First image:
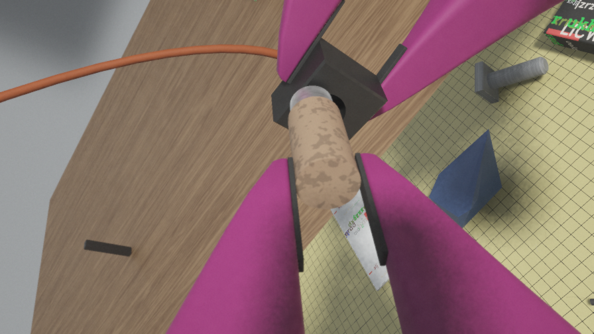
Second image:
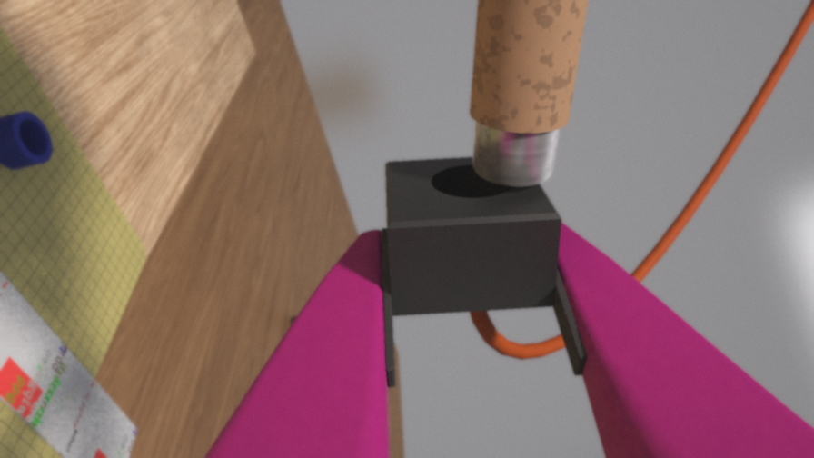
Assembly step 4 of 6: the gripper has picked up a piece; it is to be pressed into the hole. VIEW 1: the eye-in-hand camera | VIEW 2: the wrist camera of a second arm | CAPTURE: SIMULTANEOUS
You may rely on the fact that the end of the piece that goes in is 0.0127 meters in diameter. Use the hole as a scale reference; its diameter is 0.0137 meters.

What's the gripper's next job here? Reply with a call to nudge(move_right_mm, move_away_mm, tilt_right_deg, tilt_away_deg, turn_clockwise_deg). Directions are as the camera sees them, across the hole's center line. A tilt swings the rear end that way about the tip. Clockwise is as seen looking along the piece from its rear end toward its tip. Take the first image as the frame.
nudge(3.1, 5.4, 0, 5, 0)

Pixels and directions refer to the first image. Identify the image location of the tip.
[311, 104]

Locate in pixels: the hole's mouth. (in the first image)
[323, 112]

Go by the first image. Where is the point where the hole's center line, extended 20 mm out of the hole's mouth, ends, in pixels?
[333, 154]

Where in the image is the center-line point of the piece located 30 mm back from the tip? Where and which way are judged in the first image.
[323, 164]

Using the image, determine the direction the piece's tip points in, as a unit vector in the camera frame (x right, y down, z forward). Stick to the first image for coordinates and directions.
[-0.08, -0.60, 0.80]

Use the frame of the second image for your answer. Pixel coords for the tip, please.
[512, 169]

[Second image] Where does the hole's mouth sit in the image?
[472, 180]

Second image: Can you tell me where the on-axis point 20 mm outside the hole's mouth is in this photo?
[474, 55]

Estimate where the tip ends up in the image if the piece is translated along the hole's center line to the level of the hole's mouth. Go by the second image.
[511, 181]

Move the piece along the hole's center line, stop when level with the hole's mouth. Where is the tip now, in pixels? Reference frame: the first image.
[310, 100]
